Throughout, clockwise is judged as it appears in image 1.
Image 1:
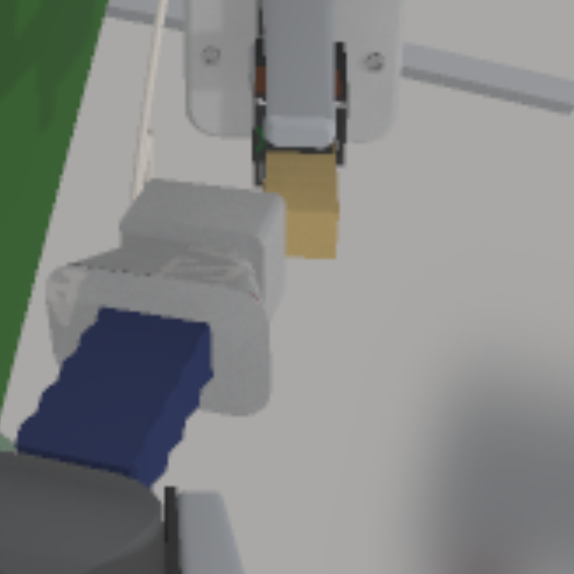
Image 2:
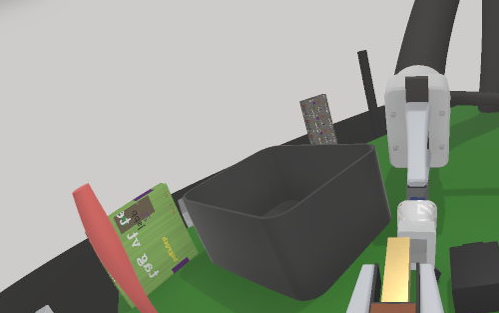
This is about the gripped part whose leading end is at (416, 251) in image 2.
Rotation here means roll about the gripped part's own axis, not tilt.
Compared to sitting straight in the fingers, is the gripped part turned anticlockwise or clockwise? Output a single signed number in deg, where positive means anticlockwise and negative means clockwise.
3
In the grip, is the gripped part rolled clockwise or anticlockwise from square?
Anticlockwise
